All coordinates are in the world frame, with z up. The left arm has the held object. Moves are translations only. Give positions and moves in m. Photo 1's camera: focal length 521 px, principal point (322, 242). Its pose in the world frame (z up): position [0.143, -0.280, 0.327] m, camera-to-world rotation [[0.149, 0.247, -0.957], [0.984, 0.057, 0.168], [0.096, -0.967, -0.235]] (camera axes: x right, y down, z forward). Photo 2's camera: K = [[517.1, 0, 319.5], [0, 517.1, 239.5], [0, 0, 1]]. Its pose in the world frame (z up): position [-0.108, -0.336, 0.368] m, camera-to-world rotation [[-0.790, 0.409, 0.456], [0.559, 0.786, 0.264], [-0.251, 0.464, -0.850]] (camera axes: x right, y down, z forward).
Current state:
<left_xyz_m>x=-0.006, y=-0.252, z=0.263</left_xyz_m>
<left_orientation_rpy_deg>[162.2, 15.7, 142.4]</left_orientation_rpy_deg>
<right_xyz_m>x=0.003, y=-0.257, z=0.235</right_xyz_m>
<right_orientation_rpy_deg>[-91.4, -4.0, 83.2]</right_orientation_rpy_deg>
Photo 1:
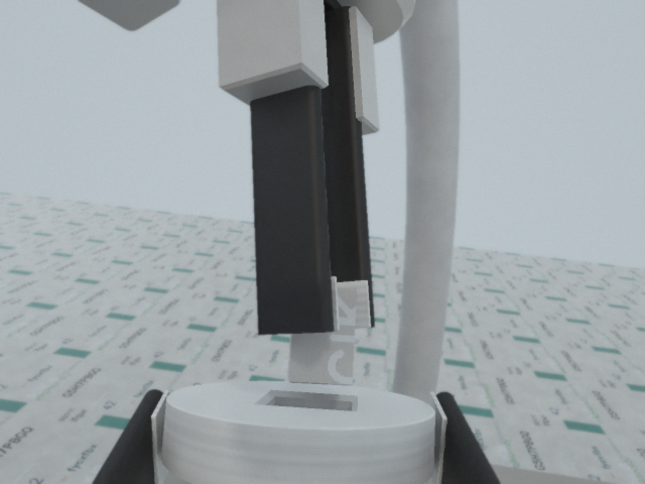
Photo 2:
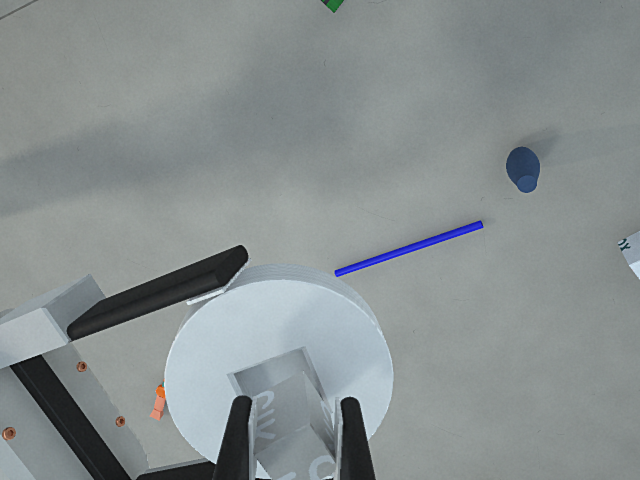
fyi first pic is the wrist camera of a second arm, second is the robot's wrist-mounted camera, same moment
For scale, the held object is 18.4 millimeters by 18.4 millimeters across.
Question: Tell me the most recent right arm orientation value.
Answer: [-91.4, -4.0, 83.2]
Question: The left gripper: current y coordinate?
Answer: -0.252
